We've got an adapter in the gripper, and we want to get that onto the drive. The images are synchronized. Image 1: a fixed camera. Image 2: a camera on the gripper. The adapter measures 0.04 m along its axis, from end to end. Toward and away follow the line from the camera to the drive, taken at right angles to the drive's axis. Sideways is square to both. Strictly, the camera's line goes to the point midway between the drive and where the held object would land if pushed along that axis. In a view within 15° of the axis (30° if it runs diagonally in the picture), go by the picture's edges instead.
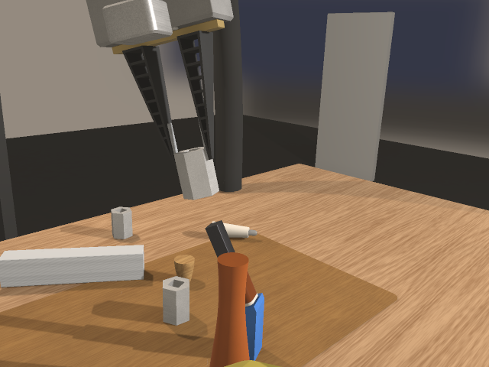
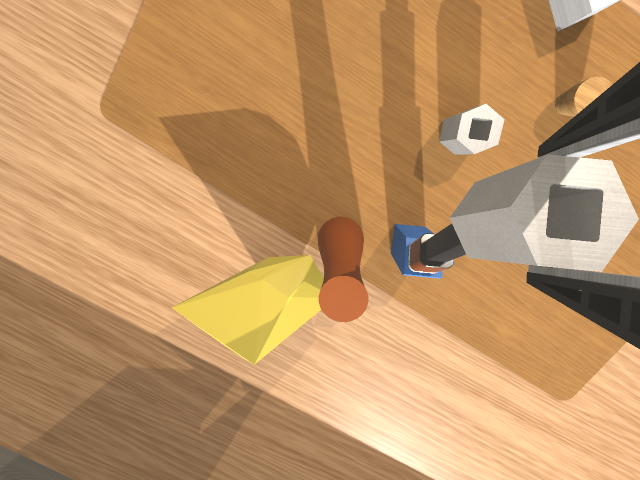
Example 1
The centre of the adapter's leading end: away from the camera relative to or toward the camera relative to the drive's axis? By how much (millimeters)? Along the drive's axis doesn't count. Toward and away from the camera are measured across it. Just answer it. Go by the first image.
7.4 mm toward
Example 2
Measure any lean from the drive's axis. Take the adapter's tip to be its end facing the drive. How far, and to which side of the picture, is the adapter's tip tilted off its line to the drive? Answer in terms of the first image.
10° to the left
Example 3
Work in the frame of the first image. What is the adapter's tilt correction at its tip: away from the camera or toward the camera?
The tip needs 4° toward the camera.
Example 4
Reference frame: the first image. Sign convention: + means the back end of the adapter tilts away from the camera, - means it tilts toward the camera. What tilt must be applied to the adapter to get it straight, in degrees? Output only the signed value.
+4
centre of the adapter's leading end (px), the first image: (201, 195)
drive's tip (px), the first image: (213, 224)
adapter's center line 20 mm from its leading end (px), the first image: (196, 172)
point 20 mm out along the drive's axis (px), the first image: (204, 203)
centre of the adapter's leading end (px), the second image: (492, 222)
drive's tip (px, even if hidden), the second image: (475, 231)
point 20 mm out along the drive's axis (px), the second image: (497, 219)
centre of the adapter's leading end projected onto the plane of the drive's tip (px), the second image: (460, 238)
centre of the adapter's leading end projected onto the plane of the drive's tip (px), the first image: (214, 225)
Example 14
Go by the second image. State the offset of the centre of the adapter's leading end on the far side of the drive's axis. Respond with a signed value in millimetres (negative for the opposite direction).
-7.5
